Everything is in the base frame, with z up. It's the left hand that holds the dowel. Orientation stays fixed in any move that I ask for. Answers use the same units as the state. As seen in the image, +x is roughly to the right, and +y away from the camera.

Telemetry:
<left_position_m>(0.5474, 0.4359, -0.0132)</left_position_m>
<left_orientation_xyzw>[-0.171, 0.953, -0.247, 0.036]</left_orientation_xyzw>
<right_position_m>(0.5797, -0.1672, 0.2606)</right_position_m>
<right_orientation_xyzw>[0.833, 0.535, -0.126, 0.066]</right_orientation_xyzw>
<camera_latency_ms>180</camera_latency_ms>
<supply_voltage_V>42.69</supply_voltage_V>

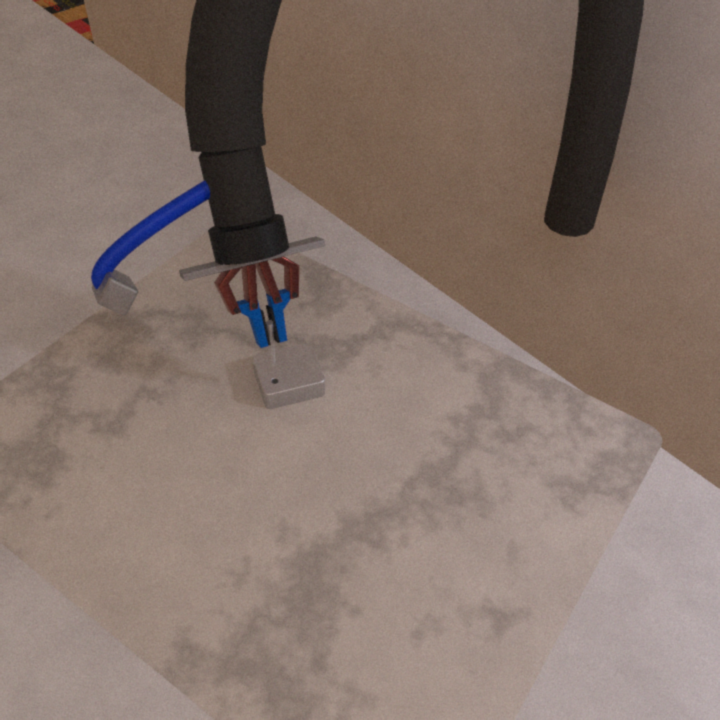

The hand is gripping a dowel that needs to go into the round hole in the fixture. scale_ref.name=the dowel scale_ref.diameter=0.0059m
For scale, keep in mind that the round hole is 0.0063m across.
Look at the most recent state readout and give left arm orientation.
[-0.171, 0.953, -0.247, 0.036]
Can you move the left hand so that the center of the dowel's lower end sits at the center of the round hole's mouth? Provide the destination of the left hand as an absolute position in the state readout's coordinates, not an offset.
(0.5489, 0.4314, -0.0312)
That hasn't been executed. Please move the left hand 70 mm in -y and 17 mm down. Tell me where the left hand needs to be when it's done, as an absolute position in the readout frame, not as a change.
(0.5474, 0.3659, -0.0302)
